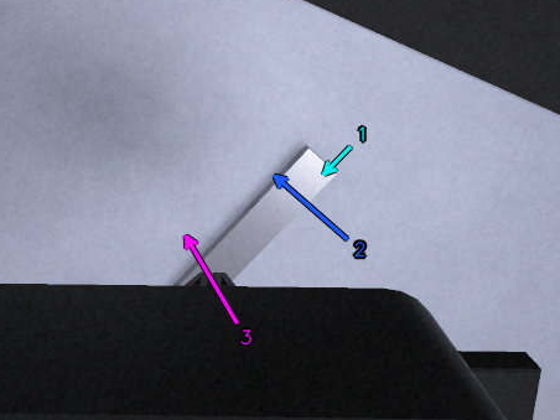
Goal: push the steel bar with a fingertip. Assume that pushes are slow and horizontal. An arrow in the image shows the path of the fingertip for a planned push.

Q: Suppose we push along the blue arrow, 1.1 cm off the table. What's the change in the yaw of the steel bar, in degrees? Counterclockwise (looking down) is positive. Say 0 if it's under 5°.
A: 21
